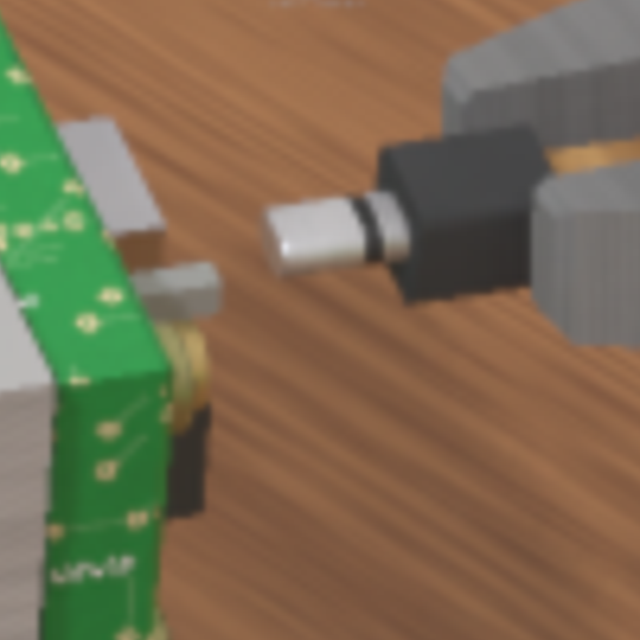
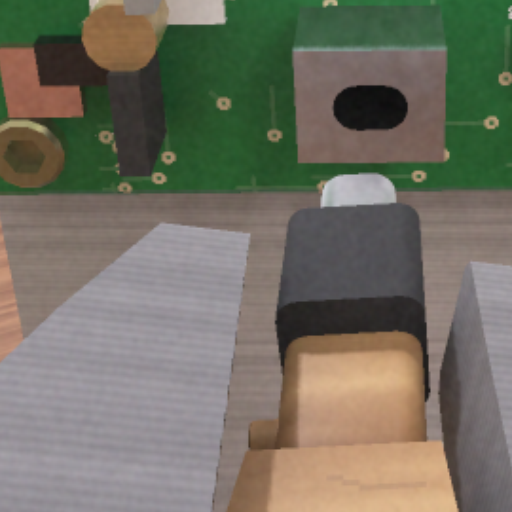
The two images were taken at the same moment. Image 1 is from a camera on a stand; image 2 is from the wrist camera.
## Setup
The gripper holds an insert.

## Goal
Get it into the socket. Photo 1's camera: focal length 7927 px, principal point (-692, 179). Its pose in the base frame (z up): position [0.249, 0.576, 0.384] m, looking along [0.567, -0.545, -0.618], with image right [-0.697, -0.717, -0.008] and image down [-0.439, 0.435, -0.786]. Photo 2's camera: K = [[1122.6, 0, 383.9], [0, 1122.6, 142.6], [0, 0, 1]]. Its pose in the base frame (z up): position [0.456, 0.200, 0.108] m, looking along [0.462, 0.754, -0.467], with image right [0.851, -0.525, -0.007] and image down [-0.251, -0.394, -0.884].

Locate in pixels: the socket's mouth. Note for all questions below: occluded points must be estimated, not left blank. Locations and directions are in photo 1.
(133, 229)

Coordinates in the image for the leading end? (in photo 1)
(271, 243)

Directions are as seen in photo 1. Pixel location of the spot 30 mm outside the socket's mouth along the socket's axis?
(581, 162)

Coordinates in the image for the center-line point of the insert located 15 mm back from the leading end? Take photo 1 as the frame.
(494, 210)

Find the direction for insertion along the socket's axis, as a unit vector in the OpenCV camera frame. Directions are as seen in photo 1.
[-0.97, 0.14, -0.17]

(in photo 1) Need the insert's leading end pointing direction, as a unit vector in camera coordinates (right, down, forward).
[-0.98, 0.14, -0.17]

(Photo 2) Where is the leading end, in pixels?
(358, 193)

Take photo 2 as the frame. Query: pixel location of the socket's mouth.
(370, 108)

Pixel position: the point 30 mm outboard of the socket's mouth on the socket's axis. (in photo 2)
(367, 358)

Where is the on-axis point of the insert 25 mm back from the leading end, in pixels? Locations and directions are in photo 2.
(351, 445)

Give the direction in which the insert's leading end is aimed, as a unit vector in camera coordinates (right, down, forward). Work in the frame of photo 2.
[-0.01, -0.47, 0.88]

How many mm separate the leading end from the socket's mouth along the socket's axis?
9.0 mm

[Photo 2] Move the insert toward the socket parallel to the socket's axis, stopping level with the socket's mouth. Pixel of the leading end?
(360, 133)

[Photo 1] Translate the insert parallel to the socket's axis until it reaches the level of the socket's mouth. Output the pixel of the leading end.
(135, 264)

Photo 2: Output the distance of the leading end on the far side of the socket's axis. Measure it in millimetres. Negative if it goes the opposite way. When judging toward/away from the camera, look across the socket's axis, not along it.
2.2

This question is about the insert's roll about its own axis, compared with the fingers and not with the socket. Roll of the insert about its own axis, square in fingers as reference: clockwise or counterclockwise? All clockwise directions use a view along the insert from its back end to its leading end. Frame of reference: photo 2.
counterclockwise

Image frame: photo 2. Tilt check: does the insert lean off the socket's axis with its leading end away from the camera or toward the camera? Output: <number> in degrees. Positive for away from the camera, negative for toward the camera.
0

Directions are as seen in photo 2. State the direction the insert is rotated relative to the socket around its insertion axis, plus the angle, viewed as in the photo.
counterclockwise, 3°

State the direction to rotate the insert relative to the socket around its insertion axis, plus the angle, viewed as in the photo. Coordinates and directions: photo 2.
clockwise, 3°

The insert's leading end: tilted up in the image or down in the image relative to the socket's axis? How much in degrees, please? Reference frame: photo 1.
0 degrees

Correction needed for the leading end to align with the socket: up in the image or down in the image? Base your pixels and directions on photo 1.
up

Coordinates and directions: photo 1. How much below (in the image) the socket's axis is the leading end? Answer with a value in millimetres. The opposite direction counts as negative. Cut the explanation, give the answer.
2.2
